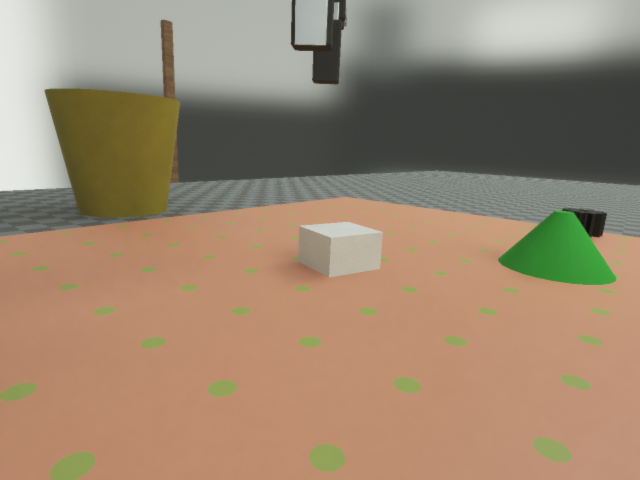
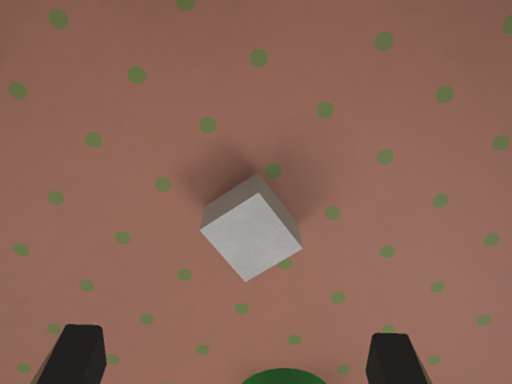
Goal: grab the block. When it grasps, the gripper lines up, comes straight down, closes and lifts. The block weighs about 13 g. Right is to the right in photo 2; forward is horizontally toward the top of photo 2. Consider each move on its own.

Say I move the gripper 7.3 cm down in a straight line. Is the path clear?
Yes.

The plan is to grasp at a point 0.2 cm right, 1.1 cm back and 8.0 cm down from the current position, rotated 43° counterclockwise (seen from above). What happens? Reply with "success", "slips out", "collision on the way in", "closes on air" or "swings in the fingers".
success

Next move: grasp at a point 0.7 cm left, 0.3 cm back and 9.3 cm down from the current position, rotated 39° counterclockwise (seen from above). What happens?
A finger hits the table on the way in.

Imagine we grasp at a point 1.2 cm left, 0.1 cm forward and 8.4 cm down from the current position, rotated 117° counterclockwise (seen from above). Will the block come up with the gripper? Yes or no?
No

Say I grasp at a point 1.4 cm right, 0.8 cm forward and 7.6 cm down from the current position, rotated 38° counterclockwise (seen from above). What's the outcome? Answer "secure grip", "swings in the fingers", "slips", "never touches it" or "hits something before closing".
hits something before closing

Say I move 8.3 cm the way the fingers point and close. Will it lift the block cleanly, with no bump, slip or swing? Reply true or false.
false

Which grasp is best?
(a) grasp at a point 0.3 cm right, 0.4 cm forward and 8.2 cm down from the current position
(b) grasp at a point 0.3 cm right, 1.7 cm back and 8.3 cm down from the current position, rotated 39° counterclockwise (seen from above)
(b)
